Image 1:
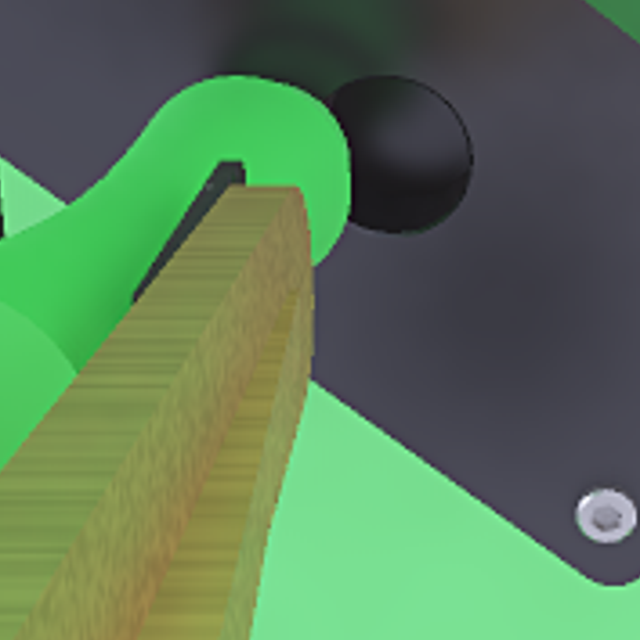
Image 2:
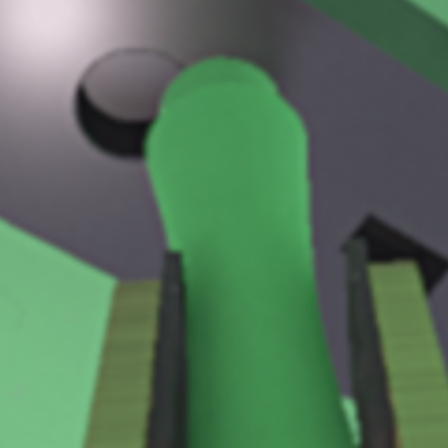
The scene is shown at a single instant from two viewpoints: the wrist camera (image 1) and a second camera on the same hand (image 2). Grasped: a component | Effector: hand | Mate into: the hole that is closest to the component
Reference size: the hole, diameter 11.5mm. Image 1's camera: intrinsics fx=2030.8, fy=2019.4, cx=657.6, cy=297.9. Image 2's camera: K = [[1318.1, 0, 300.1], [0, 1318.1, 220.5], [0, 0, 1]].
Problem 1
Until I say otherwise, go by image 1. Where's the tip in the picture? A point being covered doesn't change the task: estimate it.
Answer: (275, 156)

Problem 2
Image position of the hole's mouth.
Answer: (387, 157)

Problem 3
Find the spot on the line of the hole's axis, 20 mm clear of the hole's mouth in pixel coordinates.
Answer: (337, 247)

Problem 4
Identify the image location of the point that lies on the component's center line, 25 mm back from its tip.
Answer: (176, 238)

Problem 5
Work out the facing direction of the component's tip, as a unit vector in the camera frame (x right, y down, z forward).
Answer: [0.05, -0.26, 0.96]

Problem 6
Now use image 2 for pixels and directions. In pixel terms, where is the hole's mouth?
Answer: (136, 107)

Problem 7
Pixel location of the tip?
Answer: (219, 103)

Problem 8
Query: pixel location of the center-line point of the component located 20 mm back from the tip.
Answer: (237, 222)

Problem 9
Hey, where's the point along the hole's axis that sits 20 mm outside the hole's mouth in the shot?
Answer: (135, 209)

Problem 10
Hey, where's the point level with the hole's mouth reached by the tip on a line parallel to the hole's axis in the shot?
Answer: (219, 100)

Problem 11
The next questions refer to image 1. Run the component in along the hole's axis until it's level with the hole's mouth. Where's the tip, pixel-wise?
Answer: (276, 154)

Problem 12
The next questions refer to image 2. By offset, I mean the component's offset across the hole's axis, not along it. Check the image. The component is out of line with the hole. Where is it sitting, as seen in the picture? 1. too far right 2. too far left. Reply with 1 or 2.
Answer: 1

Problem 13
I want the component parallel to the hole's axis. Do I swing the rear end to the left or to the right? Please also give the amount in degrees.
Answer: Left, 1 degree

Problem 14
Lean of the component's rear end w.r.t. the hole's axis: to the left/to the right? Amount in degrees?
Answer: Right, 1 degree

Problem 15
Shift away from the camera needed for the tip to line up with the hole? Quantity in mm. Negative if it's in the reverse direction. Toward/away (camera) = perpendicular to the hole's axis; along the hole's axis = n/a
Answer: 0.3

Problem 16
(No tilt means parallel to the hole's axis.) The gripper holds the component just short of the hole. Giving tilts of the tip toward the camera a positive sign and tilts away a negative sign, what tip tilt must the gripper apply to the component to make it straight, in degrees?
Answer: -5°

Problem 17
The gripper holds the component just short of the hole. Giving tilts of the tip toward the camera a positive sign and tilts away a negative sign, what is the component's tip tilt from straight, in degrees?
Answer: +5°
